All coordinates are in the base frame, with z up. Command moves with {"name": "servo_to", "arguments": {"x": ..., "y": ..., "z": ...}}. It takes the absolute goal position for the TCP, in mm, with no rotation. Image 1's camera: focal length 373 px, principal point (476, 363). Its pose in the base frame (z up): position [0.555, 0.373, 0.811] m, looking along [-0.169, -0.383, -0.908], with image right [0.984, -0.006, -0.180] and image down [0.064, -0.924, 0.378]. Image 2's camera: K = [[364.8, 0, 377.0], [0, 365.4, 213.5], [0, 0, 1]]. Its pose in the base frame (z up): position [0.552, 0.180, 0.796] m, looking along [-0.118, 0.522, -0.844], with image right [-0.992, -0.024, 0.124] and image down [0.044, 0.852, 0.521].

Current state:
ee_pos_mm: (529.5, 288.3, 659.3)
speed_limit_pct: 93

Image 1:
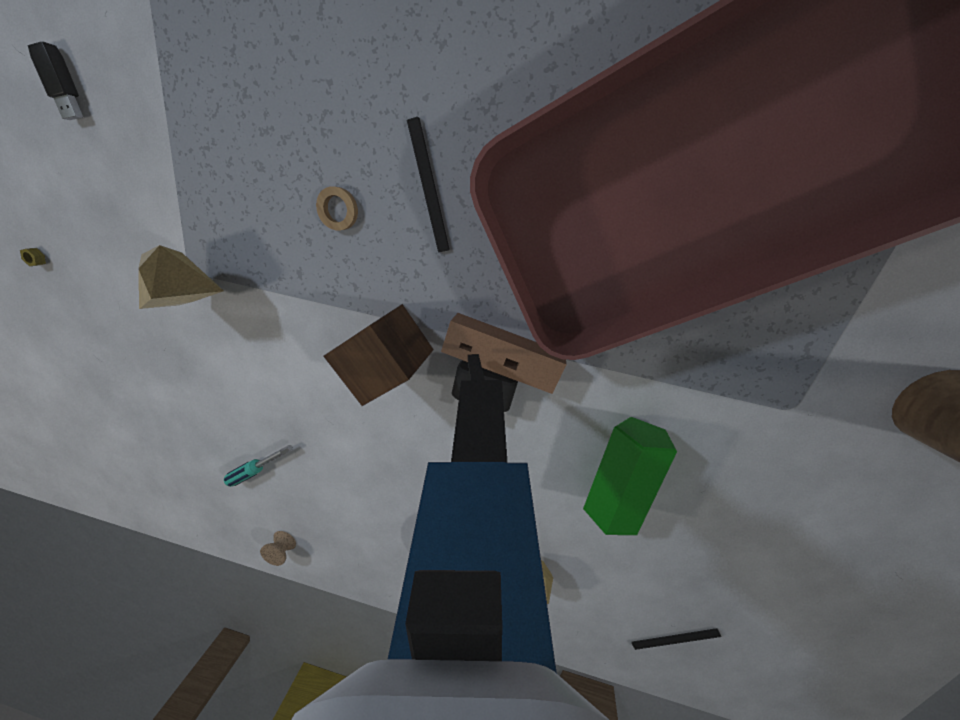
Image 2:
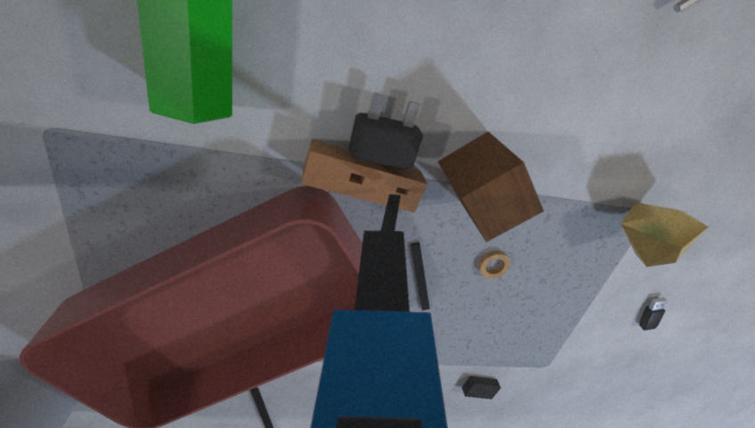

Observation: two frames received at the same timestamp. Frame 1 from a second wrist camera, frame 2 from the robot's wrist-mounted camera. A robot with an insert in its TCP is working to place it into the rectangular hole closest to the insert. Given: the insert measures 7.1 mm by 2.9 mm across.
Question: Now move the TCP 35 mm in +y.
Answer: {"name": "servo_to", "arguments": {"x": 529.5, "y": 323.3, "z": 659.3}}
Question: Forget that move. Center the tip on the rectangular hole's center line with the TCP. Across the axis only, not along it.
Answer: {"name": "servo_to", "arguments": {"x": 522.8, "y": 290.2, "z": 659.3}}
